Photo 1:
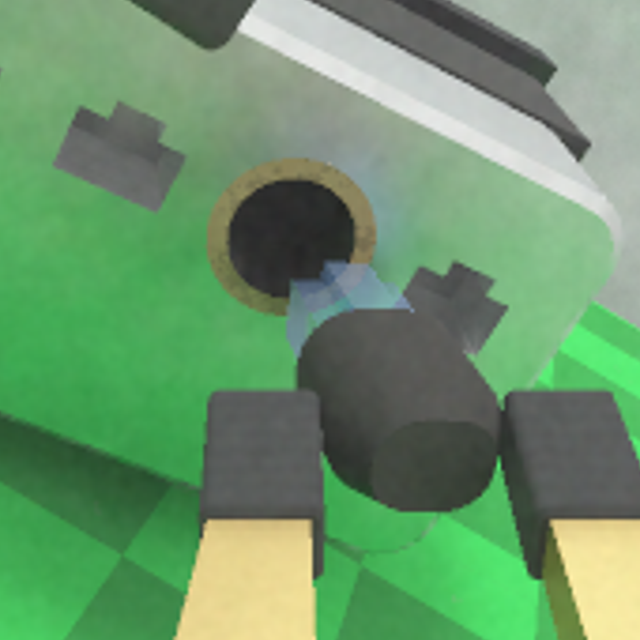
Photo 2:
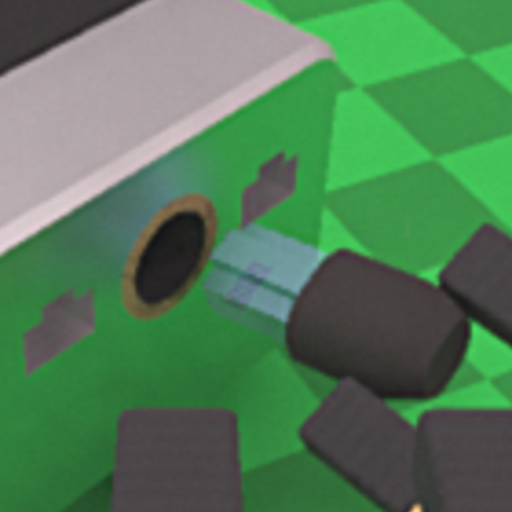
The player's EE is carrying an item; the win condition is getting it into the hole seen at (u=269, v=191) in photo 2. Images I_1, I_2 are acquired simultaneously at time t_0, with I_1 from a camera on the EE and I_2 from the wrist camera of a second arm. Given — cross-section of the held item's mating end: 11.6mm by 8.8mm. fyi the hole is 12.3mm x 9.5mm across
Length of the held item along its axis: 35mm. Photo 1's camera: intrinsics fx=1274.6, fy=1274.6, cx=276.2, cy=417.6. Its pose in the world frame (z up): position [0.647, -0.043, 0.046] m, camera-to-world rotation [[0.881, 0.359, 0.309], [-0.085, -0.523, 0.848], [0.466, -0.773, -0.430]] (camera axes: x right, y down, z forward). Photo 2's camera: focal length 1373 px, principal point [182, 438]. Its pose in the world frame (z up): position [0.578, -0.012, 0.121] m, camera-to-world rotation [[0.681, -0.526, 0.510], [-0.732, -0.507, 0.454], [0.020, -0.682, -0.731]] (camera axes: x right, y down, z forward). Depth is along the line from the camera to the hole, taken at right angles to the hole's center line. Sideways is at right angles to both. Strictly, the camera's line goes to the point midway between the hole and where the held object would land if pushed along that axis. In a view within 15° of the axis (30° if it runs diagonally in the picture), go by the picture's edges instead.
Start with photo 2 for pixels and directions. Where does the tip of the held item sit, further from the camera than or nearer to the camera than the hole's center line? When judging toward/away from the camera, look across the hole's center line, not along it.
nearer

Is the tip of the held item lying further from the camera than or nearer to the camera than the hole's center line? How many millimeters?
6.9 mm nearer

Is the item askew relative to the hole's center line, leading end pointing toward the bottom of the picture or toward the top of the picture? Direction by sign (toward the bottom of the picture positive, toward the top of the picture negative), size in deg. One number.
7

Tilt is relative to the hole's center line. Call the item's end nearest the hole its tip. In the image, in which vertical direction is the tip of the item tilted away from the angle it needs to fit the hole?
Down

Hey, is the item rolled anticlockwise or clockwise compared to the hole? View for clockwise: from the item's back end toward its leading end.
anticlockwise

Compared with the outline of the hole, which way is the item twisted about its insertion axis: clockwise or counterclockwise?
It's twisted counterclockwise.

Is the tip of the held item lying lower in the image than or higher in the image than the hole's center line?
lower

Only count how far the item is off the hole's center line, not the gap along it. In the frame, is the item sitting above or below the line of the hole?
Below
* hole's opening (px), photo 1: [448, 311]
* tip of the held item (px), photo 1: [339, 308]
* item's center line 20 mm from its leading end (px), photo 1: [388, 390]
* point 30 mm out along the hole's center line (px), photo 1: [511, 453]
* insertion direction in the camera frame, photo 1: [-0.08, -0.52, 0.85]
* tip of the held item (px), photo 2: [229, 266]
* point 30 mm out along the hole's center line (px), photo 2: [440, 287]
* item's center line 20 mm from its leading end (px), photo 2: [349, 317]
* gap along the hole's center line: 4.2 mm
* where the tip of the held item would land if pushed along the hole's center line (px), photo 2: [206, 252]
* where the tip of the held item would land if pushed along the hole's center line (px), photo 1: [334, 291]
